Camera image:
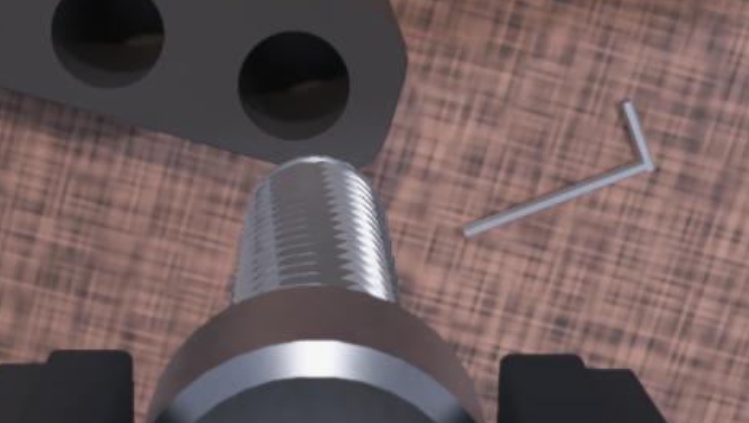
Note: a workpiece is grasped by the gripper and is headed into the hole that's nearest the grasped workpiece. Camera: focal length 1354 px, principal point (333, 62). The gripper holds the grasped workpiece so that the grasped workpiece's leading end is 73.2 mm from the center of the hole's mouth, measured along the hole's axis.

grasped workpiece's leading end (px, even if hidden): (315, 221)
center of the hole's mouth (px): (293, 86)
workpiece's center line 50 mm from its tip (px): (315, 368)
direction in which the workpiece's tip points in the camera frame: [-0.01, -0.19, 0.98]
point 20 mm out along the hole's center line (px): (292, 109)
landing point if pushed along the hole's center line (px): (315, 106)

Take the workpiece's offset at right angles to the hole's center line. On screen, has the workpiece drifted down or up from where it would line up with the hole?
Down

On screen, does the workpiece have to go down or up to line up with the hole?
Up

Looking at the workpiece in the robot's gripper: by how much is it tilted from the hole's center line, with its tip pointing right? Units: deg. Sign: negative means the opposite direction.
0

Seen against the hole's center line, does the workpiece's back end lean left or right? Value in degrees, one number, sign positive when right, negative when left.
0
